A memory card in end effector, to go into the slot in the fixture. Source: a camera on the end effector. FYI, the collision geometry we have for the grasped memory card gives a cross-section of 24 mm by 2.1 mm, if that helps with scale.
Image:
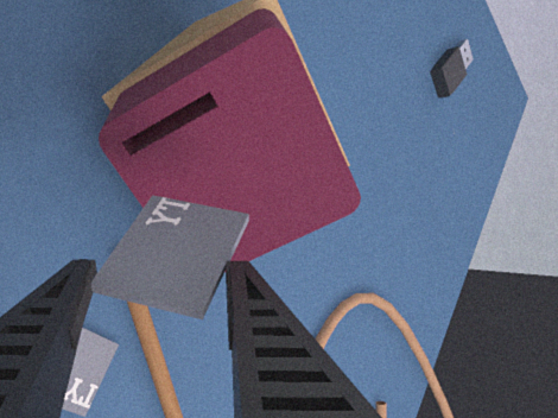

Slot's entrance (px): [168, 125]
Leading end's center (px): [200, 207]
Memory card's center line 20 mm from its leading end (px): [167, 262]
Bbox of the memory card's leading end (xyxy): [152, 194, 249, 220]
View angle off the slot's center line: 19°
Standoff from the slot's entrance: 17.8 mm
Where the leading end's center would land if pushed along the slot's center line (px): [201, 176]
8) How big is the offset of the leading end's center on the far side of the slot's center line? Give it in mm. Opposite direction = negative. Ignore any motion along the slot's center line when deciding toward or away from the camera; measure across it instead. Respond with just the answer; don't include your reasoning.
+12.7
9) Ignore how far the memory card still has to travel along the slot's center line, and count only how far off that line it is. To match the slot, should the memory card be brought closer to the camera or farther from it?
Closer
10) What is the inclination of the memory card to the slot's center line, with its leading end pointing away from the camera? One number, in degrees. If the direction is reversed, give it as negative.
-13
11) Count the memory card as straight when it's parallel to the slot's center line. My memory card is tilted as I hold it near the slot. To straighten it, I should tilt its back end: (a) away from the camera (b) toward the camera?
b
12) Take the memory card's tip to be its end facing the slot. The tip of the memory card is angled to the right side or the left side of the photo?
It is angled to the right side.
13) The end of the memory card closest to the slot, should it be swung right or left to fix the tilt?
It should be swung left.
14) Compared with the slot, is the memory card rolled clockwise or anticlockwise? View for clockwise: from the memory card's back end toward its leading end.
Clockwise
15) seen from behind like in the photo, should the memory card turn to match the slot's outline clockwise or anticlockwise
anticlockwise
